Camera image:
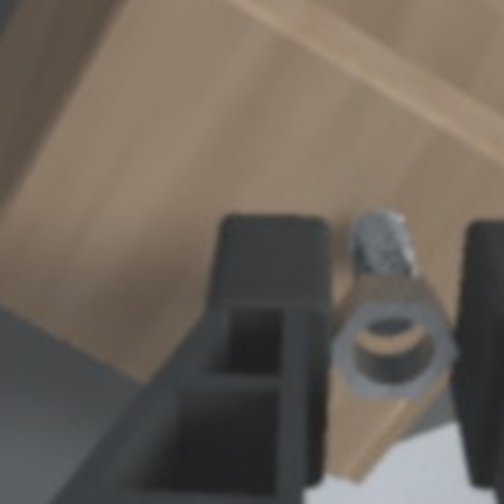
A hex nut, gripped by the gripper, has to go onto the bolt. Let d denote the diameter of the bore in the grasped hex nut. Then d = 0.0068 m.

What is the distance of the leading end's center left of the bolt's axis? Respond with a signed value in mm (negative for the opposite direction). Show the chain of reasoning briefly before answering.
Leading end at [389, 320], bolt at [389, 311]
Gap along the axis ≈ 1.3 mm
Pushed straight on, it lands at [388, 313]
Its miss has a component of 0.9 px left
Scale that way ≈ 11.43 px/mm
Offset = 0.9 / 11.43 = 0.1 mm
Final answer: +0.1

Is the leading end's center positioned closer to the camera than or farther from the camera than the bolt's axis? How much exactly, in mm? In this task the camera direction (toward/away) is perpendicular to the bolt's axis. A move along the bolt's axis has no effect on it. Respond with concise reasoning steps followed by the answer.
Leading end at [389, 320], bolt at [389, 311]
Gap along the axis ≈ 1.3 mm
Pushed straight on, it lands at [388, 313]
Its miss has a component of 1.4 px farther from the camera
Scale that way ≈ 9.72 px/mm
Offset = 1.4 / 9.72 = 0.1 mm
Final answer: Farther, 0.1 mm
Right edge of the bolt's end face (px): [421, 307]
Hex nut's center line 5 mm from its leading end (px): [393, 351]
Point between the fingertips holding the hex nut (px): [391, 305]
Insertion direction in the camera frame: [0.03, -0.31, 0.95]
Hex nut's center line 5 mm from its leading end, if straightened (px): [393, 351]
